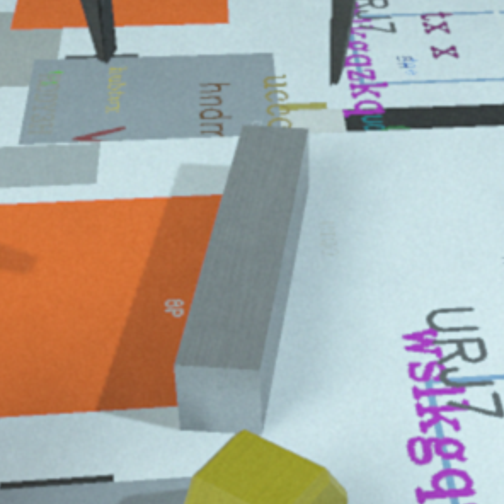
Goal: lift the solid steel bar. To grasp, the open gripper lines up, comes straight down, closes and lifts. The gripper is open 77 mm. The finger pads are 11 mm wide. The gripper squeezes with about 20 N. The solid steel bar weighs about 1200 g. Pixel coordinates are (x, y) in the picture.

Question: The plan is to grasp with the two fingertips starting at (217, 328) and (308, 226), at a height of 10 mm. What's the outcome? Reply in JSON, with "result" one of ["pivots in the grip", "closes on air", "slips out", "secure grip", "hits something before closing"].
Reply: {"result": "hits something before closing"}
